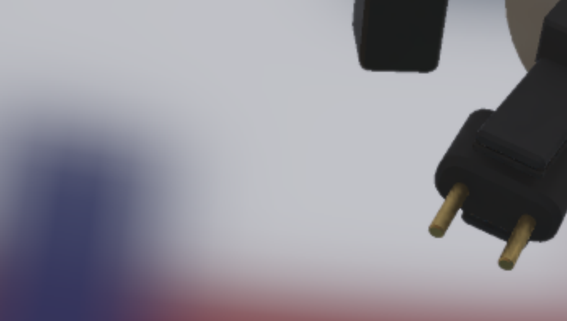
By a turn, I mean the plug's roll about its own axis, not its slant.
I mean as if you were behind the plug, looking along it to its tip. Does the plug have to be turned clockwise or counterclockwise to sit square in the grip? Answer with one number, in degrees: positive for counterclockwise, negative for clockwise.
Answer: -7
